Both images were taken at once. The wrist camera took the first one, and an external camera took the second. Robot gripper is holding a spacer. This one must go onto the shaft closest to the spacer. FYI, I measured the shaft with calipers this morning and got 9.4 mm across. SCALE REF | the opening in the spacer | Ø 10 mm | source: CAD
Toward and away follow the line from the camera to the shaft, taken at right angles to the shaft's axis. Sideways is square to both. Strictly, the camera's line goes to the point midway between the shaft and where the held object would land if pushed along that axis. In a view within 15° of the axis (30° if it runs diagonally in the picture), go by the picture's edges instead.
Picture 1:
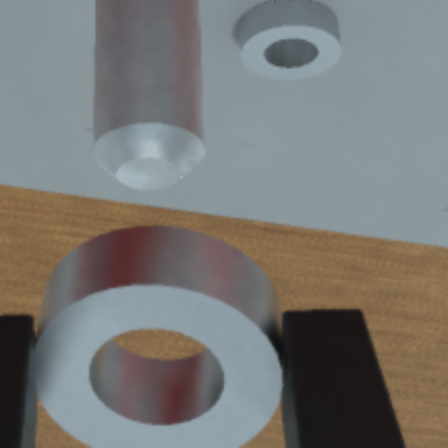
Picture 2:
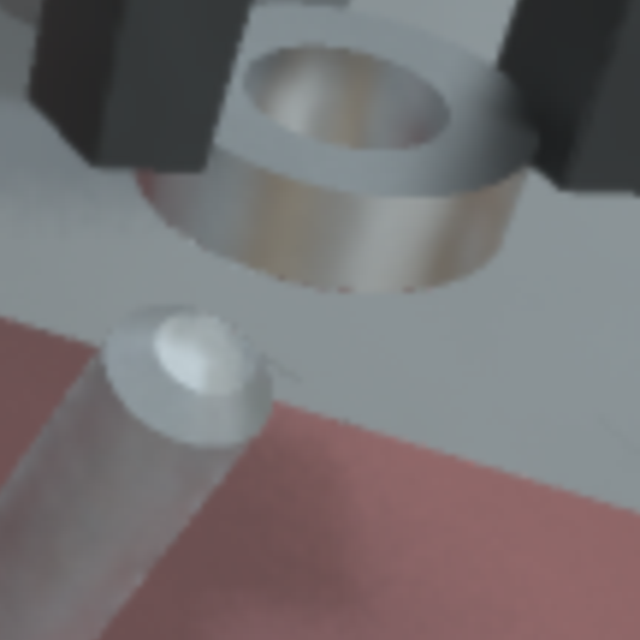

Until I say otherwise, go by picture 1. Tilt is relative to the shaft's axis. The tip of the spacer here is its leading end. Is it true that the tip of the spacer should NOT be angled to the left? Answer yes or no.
no
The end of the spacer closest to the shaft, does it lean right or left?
It leans right.
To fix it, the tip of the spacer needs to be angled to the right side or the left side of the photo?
It needs to be angled to the left side.
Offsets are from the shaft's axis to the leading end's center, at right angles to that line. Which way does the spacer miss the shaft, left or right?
right
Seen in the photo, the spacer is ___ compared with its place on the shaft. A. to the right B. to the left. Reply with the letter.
A
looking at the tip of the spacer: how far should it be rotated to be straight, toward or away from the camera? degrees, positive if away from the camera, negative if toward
-19°
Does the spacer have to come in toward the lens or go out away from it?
out
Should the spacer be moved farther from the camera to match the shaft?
Yes
